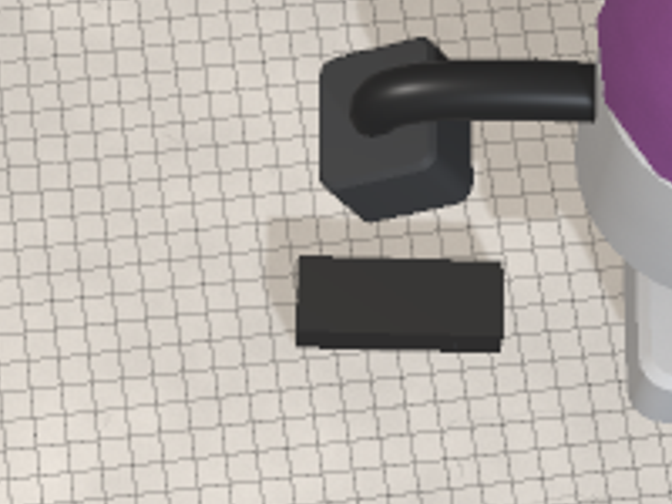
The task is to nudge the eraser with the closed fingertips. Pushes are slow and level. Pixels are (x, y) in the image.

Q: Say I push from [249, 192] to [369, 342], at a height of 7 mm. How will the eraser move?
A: It slides, and turns counterclockwise by about 55° (seen from above).
